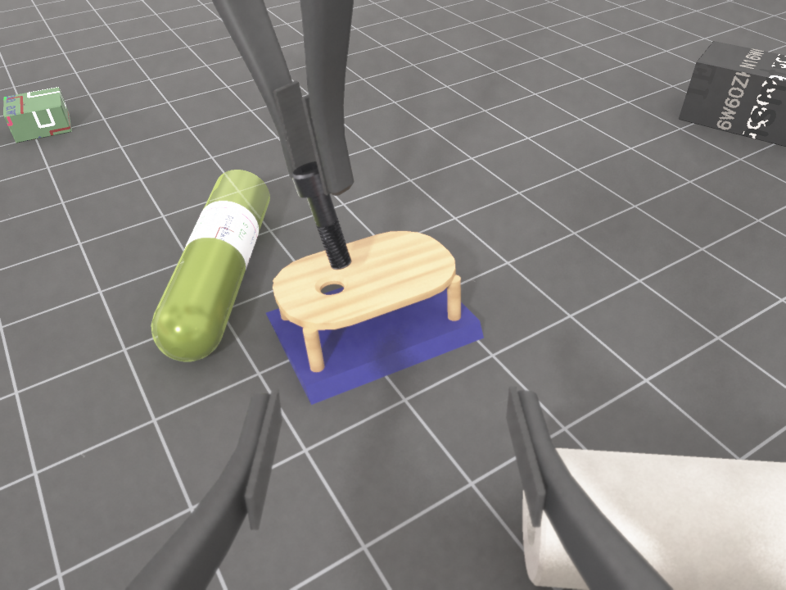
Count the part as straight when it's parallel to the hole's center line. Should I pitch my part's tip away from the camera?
Yes.

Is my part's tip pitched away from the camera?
No.

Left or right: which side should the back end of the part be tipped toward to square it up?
Right

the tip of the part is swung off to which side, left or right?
right

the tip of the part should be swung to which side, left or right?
left

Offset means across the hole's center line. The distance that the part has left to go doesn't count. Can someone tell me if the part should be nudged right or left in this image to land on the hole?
It should be nudged left.

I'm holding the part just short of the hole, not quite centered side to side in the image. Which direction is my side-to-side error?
Rightward.

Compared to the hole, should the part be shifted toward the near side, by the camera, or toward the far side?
Toward the near side, 1 mm.

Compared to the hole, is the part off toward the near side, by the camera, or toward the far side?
Toward the far side, 1 mm.

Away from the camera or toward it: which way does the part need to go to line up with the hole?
toward
